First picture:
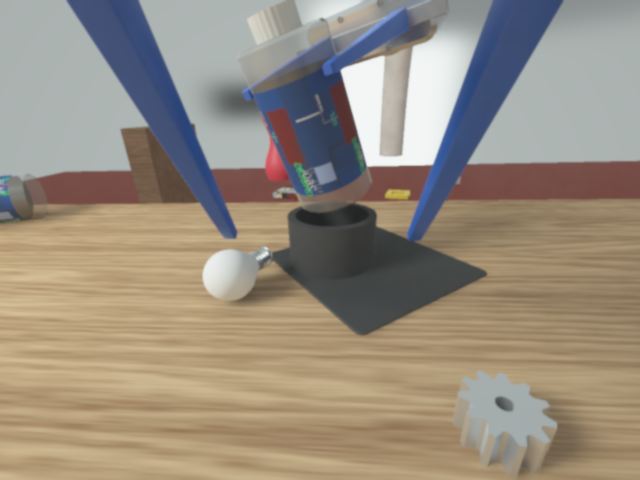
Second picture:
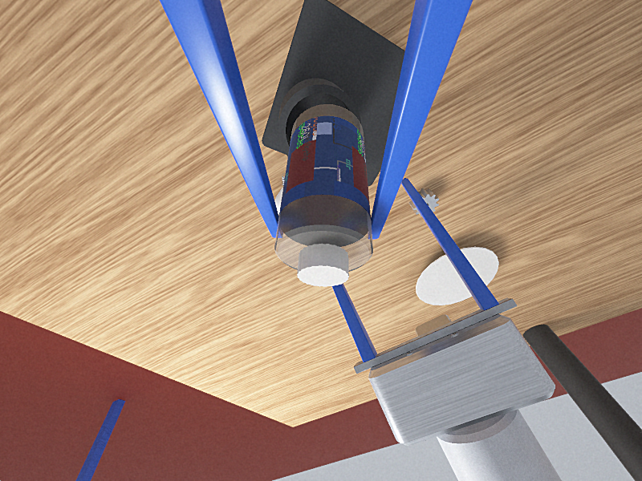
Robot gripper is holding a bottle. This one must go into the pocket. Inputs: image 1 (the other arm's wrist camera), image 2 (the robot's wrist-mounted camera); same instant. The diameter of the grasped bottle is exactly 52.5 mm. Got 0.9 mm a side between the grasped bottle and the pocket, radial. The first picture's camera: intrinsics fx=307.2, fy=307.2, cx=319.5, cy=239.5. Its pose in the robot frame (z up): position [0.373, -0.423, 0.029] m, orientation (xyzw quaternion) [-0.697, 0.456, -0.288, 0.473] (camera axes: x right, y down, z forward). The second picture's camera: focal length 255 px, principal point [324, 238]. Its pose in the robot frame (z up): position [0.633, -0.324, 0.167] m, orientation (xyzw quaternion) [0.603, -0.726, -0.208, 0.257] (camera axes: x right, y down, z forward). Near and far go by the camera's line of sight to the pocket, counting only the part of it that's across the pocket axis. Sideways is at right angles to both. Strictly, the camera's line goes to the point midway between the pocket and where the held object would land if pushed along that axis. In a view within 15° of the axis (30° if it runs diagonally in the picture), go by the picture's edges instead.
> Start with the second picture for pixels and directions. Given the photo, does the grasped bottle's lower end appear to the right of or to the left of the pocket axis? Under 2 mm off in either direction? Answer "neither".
Right
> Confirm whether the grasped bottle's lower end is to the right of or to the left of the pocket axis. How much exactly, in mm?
3.5 mm right
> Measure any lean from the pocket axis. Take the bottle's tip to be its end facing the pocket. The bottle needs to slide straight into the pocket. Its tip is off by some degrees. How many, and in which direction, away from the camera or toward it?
15 degrees, toward the camera.
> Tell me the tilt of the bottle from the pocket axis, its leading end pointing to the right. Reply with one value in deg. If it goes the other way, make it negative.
15
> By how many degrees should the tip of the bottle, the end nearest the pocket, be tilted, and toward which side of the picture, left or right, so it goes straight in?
15° to the left
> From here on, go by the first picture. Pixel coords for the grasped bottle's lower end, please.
[336, 193]
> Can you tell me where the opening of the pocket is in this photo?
[331, 213]
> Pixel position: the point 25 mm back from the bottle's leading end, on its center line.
[324, 161]
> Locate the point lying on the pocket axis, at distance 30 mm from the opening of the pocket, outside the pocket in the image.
[331, 172]
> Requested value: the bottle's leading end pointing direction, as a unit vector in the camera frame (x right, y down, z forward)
[0.33, 0.77, 0.55]
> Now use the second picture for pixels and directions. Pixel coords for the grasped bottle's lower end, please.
[327, 137]
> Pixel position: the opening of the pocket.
[320, 132]
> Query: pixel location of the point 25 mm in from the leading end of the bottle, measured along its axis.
[326, 160]
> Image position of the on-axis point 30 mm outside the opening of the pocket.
[325, 144]
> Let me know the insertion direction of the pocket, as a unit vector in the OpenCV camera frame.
[-0.12, -0.61, 0.78]
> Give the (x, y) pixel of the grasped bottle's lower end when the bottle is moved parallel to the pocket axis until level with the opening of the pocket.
[324, 131]
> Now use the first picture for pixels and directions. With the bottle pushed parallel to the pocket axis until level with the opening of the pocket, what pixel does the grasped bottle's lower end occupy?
[336, 214]
